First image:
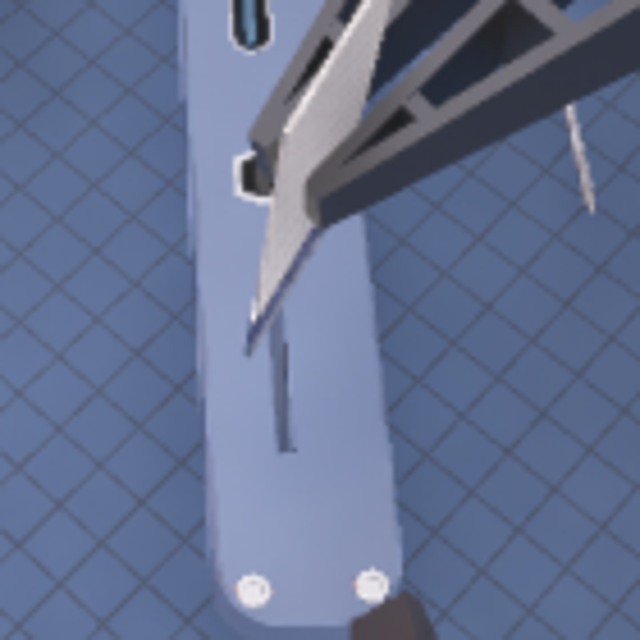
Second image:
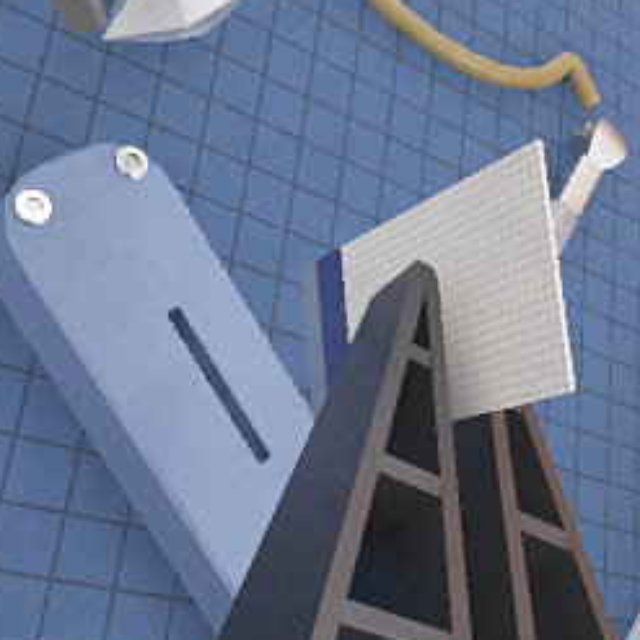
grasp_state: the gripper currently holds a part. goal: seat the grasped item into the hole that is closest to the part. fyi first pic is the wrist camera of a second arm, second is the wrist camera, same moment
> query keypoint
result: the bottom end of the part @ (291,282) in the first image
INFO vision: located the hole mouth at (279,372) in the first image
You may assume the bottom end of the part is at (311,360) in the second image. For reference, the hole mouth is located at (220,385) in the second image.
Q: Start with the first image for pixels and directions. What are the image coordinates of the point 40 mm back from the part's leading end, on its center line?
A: (334,86)

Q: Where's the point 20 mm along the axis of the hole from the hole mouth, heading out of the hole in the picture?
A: (294,310)

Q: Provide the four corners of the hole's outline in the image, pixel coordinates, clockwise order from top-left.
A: (266,296), (280,295), (294,451), (278,452)

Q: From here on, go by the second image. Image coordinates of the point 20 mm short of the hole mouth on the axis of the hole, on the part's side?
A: (284,358)

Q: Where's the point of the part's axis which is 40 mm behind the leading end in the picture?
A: (506,281)

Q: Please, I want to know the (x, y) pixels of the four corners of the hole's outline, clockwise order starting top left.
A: (167,313), (179,306), (271,455), (260,464)

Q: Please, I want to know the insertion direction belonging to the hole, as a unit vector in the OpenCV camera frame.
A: [-0.59, 0.22, 0.78]

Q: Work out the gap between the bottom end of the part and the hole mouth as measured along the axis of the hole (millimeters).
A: 24 mm

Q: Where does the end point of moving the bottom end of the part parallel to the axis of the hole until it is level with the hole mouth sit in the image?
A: (230,393)

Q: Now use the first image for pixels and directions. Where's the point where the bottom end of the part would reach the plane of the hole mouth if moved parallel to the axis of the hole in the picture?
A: (273,361)

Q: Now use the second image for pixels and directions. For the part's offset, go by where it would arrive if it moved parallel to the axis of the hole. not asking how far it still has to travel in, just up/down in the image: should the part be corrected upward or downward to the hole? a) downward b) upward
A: b

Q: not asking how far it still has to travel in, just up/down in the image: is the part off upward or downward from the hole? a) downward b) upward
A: a

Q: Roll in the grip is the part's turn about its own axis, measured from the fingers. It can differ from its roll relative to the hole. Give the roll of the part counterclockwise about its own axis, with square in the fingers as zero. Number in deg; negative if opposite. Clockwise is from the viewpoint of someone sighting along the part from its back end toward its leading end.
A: 21

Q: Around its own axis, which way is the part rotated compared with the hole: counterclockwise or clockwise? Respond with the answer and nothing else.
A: Clockwise

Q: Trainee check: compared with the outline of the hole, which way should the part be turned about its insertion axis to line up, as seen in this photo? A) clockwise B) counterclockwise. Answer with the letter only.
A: B

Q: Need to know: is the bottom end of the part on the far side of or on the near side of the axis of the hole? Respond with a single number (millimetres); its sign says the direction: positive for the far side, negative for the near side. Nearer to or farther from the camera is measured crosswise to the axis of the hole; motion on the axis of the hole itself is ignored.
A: 1

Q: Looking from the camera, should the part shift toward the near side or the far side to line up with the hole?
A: Near side

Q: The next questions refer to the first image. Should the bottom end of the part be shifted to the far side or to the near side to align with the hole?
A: Near side

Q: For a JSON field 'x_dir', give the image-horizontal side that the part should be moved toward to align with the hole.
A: right

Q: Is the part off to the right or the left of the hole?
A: It's off to the left.
